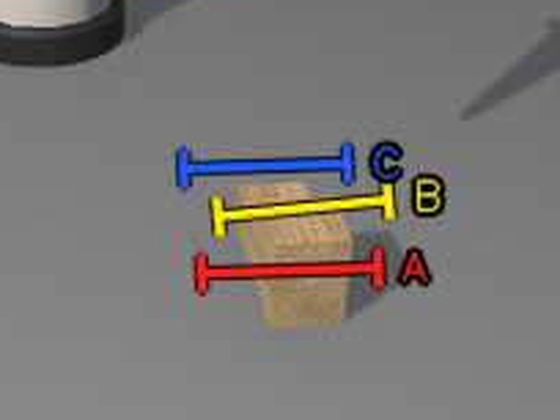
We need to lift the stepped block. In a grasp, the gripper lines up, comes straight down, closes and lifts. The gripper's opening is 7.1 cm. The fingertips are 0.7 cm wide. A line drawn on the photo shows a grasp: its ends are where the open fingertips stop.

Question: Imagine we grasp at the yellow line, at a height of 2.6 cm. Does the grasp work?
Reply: No
